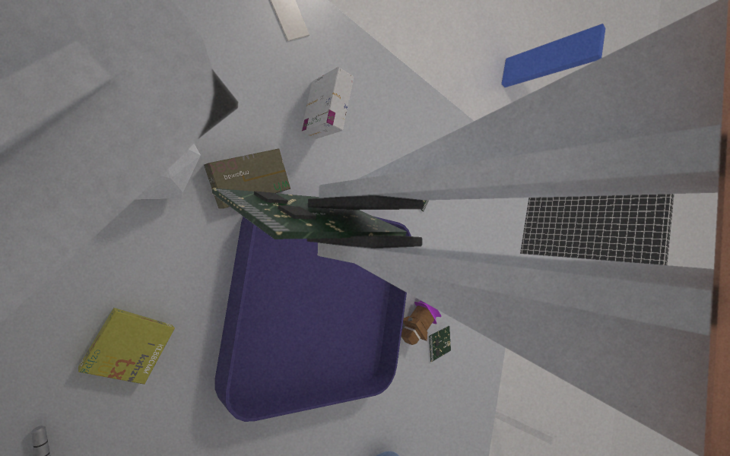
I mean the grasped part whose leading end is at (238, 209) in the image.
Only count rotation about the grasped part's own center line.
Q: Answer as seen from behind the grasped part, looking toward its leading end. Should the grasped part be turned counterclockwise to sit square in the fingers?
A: No
